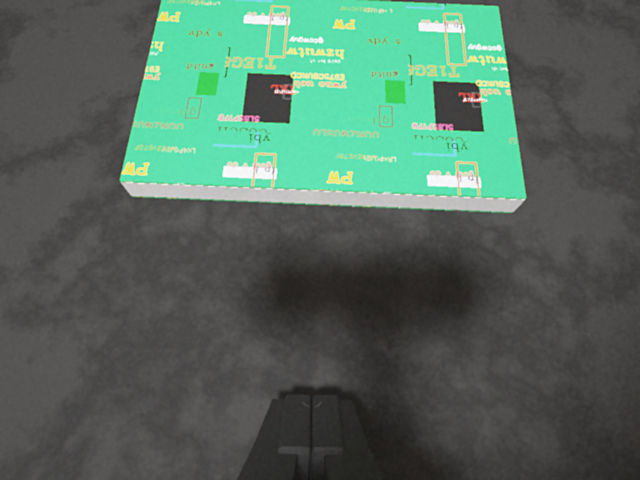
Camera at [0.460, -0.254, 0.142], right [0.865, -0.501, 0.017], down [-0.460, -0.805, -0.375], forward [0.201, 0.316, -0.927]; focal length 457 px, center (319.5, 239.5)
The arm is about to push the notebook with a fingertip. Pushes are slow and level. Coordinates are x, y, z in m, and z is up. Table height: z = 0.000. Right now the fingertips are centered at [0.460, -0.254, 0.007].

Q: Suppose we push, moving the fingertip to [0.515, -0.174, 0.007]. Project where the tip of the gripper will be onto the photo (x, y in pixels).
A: [333, 129]

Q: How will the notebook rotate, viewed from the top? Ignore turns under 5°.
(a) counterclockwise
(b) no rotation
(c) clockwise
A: b

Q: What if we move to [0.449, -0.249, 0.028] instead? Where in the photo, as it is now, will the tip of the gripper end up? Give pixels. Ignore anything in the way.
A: [259, 432]
